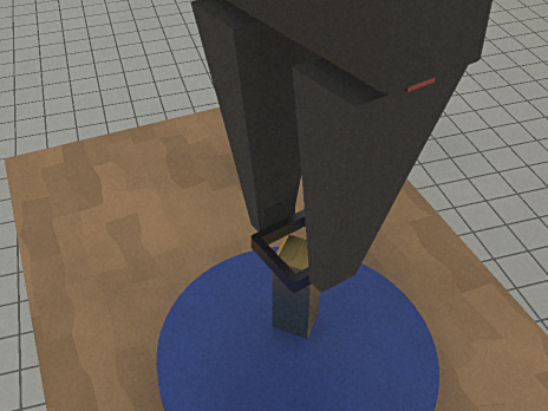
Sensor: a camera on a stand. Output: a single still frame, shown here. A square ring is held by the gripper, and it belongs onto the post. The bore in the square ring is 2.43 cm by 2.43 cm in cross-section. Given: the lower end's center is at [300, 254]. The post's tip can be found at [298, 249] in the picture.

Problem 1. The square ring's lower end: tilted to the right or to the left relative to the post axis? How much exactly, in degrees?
left, 1°
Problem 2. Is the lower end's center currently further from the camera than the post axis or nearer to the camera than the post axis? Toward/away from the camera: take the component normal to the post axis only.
nearer
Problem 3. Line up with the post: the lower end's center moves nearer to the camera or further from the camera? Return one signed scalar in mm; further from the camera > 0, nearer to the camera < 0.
4
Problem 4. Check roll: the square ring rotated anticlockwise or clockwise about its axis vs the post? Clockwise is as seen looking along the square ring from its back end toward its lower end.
clockwise
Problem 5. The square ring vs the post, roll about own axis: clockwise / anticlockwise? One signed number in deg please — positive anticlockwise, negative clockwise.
-33
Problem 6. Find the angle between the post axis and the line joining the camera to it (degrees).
44°
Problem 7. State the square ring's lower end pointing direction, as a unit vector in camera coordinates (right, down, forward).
[0.02, 0.82, 0.58]
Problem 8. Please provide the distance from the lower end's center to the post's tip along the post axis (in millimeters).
2 mm
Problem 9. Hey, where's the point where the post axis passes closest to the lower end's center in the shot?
[298, 246]
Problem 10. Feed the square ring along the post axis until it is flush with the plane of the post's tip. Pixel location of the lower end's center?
[299, 256]
